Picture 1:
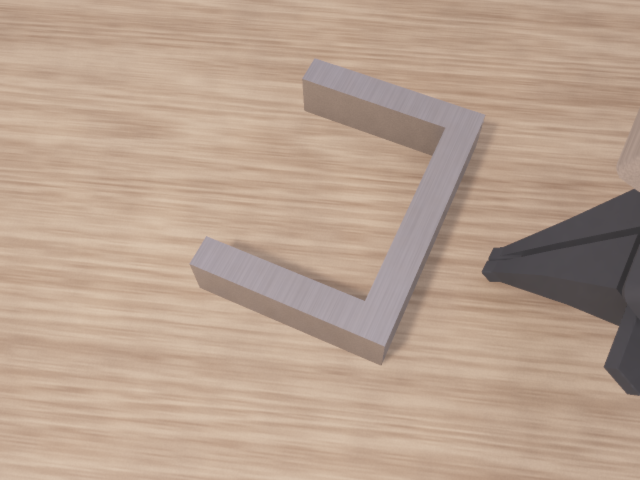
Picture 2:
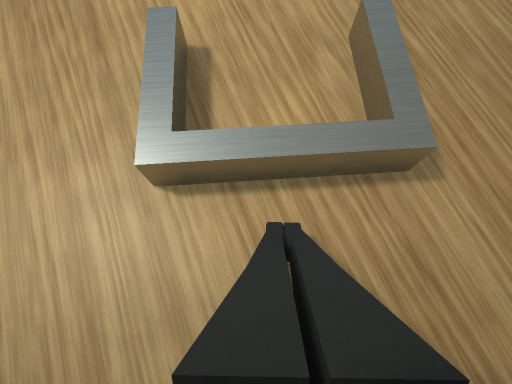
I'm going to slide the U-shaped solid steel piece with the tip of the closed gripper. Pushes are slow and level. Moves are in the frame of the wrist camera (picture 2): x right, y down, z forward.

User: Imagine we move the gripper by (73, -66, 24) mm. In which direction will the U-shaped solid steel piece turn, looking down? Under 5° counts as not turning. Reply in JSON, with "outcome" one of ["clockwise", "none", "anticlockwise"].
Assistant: {"outcome": "anticlockwise"}

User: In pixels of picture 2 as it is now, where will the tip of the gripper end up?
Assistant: (404, 111)

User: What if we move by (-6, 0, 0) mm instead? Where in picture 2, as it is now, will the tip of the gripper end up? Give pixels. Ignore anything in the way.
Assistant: (271, 229)
